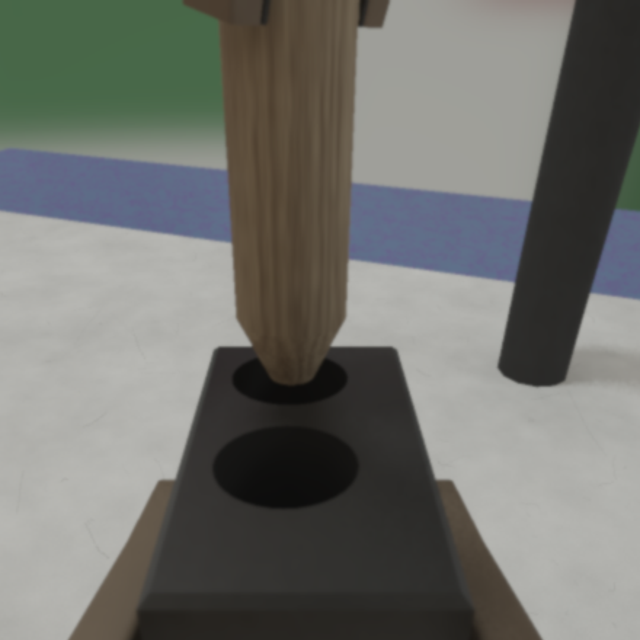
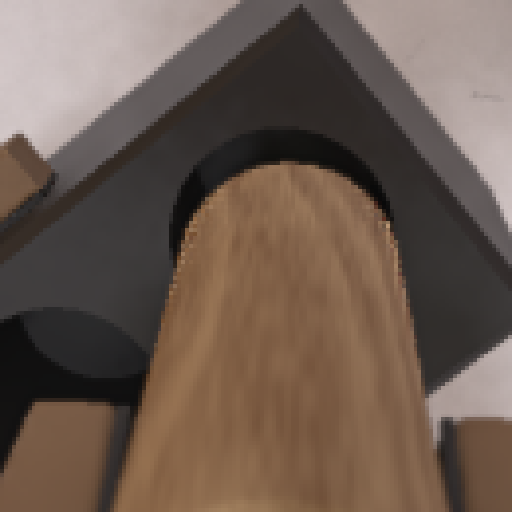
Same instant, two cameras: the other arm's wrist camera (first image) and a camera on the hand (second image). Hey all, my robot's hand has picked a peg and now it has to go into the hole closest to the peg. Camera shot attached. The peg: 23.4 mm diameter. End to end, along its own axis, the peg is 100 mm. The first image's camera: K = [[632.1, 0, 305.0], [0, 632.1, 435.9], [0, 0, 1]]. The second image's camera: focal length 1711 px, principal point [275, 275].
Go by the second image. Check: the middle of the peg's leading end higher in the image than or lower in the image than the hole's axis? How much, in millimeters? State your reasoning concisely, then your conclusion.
Leading end at [290, 237], hole at [282, 238]
Gap along the axis ≈ 0.2 mm
Pushed straight in, it lands at [290, 236]
Its miss has a component of 1.7 px up in the image
Scale that way ≈ 8.46 px/mm
Offset = 1.7 / 8.46 = 0.2 mm
Answer: higher, 0.2 mm

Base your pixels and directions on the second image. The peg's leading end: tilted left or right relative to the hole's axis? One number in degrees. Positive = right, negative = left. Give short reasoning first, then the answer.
Leading end at [290, 237]
50 mm back along its center line: [285, 387]
If it were straight, that would be at [284, 386]
The difference has a component of 1.5 px right
At about 11.62 px/mm, that's 1.5 / 11.62 = 0.1 mm
Its tail end leans asin(0.1 / 50) = 0° that way
Answer: 0

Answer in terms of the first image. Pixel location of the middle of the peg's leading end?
[291, 374]

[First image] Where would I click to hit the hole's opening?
[289, 376]

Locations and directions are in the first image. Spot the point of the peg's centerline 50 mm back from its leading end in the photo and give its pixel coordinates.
[289, 125]

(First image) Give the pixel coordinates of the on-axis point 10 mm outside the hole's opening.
[289, 334]

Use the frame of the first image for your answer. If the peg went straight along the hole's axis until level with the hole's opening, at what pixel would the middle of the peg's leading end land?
[291, 375]

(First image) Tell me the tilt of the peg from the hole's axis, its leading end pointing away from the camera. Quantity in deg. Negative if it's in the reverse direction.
0

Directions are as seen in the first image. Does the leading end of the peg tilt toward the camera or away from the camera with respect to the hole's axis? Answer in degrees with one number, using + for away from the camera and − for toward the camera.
0
